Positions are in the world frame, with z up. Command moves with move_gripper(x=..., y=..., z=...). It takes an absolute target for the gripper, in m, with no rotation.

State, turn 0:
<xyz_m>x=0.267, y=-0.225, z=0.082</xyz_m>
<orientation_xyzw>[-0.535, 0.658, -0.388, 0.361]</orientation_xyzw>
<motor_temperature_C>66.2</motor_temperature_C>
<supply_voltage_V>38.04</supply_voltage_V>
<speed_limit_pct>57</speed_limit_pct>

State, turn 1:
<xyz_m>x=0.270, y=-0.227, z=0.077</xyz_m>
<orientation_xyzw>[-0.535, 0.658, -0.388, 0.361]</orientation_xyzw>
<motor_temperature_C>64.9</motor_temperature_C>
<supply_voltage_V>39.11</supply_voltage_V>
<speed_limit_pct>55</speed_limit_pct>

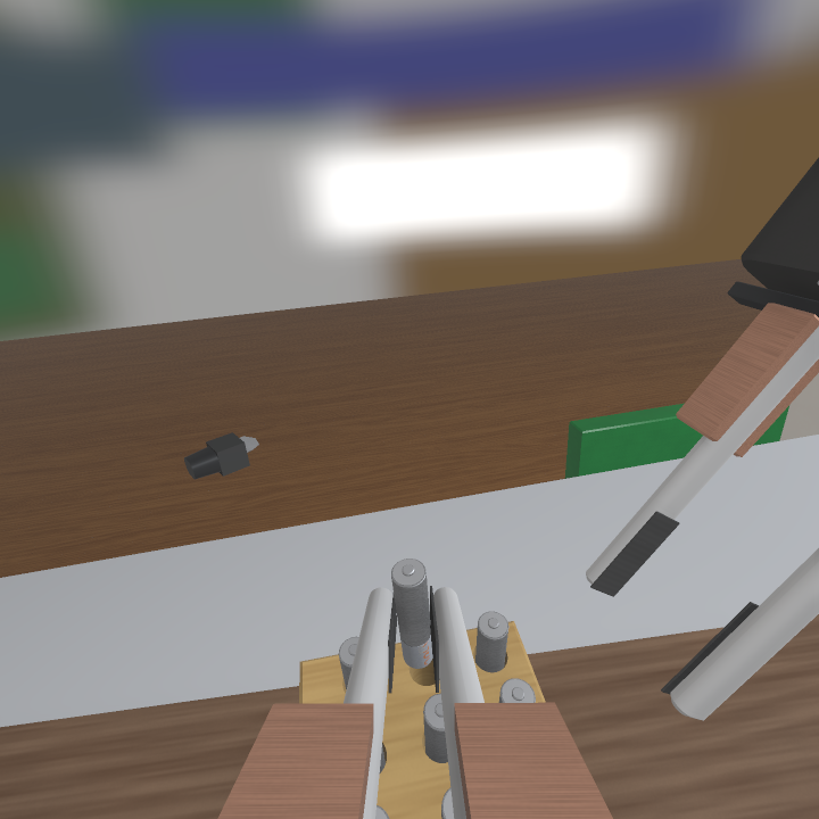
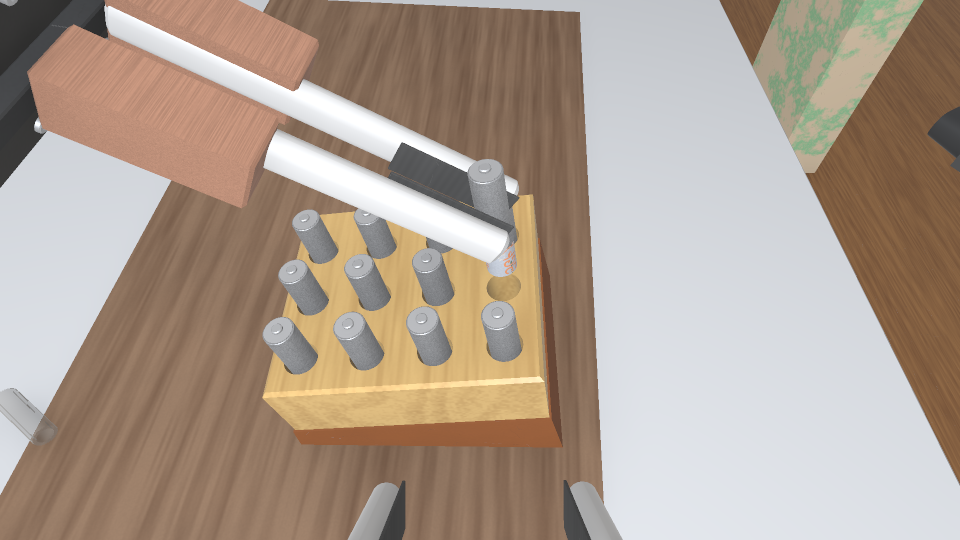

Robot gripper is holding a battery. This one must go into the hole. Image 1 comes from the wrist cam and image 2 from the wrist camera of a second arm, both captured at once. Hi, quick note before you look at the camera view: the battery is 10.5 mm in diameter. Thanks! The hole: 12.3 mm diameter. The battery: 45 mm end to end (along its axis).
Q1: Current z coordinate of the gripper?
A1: 0.077 m
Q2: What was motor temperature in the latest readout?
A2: 64.9 C
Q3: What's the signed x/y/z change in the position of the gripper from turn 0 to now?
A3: x=0.003, y=-0.002, z=-0.005
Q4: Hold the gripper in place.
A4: move_gripper(x=0.270, y=-0.227, z=0.077)
